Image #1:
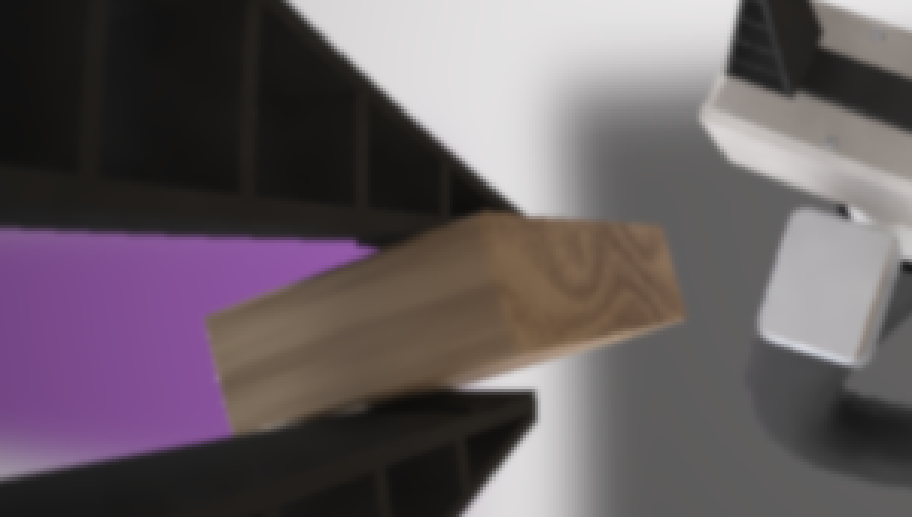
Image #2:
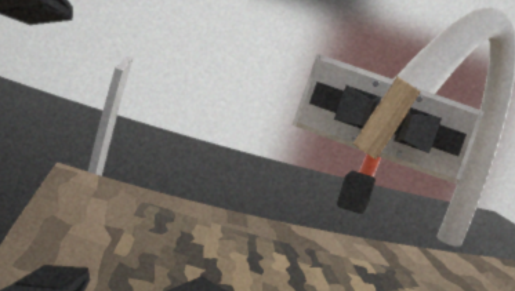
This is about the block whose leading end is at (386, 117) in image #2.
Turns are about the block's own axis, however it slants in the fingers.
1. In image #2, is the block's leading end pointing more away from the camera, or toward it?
Toward
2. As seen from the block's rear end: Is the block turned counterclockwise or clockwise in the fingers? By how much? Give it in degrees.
Counterclockwise, 14°
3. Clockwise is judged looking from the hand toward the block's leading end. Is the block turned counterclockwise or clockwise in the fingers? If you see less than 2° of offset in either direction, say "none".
Counterclockwise
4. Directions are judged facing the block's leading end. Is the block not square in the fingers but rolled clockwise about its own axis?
Yes
